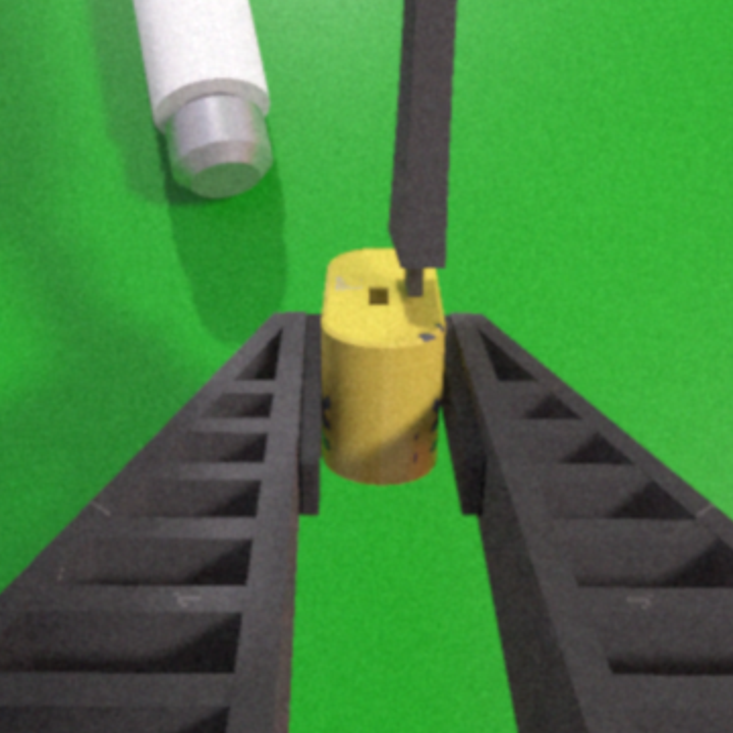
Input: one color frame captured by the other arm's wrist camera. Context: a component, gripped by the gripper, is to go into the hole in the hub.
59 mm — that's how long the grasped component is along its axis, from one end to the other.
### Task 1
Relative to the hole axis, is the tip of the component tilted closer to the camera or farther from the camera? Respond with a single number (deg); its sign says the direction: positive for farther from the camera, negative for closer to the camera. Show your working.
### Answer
Tip at (413, 289)
20 mm back along its center line: (423, 102)
If it were straight, that would be at (420, 102)
The difference has a component of 0.0 px farther from the camera
At about 1.82 px/mm, that's 0.0 / 1.82 = 0.0 mm
Its tail end leans asin(0.0 / 20) = 0° that way
So: 0
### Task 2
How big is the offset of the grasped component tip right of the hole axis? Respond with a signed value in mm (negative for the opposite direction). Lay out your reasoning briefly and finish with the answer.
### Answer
Tip at (413, 289), hole at (378, 295)
Gap along the axis ≈ 0.8 mm
Pushed straight in, it lands at (412, 295)
Its miss has a component of 34.1 px right
Scale that way ≈ 9.22 px/mm
Offset = 34.1 / 9.22 = 3.7 mm
So: 3.7
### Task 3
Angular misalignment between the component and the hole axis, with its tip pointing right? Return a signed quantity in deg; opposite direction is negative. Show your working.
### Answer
Tip at (413, 289)
20 mm back along its center line: (423, 102)
If it were straight, that would be at (420, 102)
The difference has a component of 2.7 px right
At about 10.03 px/mm, that's 2.7 / 10.03 = 0.3 mm
Its tail end leans asin(0.3 / 20) = 1° that way, so its tip points left
So: -1
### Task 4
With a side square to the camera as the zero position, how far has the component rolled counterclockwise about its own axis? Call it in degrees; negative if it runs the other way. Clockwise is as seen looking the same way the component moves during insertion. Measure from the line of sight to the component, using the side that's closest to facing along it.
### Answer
8
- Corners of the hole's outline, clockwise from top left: (368, 286), (388, 287), (389, 304), (368, 304)
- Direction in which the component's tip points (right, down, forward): [-0.02, 0.91, 0.41]
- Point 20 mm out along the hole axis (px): (383, 109)
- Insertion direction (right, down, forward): [-0.01, 0.91, 0.41]
